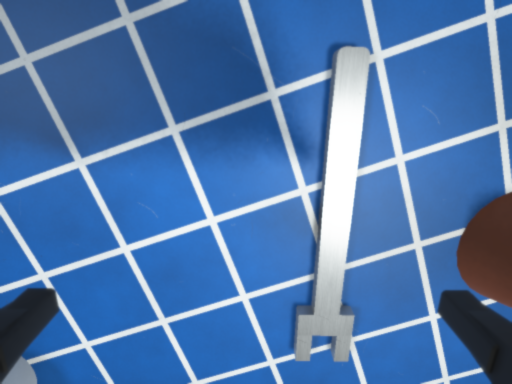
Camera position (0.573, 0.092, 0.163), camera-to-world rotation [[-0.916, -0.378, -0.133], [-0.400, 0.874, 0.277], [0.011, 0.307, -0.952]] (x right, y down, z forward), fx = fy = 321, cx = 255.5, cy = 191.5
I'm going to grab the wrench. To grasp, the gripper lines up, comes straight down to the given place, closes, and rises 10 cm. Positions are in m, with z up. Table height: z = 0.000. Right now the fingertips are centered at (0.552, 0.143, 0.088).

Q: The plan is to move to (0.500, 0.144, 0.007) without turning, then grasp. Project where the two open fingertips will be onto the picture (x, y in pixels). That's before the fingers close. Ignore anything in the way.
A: (241, 238) and (434, 239)

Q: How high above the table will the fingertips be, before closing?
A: 0.007 m

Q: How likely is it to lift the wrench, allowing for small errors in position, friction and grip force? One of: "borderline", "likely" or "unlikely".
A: borderline

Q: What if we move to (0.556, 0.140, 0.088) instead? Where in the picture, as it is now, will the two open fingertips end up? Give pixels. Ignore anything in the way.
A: (46, 287) and (431, 289)

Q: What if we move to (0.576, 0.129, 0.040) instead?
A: (75, 174) and (339, 176)
